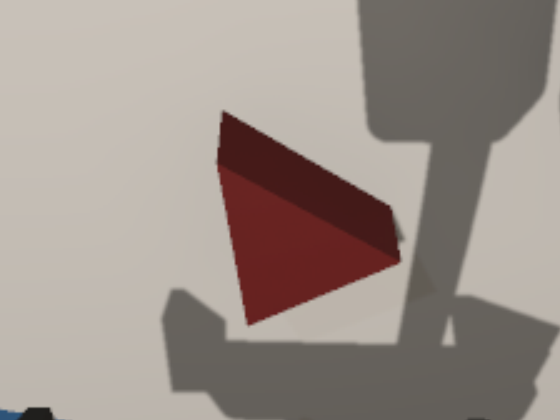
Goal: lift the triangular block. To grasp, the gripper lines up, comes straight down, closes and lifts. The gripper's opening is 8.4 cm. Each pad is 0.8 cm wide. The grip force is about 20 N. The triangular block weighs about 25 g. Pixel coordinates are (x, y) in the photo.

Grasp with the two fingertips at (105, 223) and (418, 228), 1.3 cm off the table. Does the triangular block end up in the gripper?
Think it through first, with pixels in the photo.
Way in: clear.
The fingers overlap it by 1.0 cm from their tips.
Width at the pads: 4.4 cm
Once gripped, the pads press on it head-on.
Weight: about 25 g
Center of mass: (289, 228), 0.7 cm horizontally from the middle of where it's gripped
The pads can hold that.
Answer: Yes.
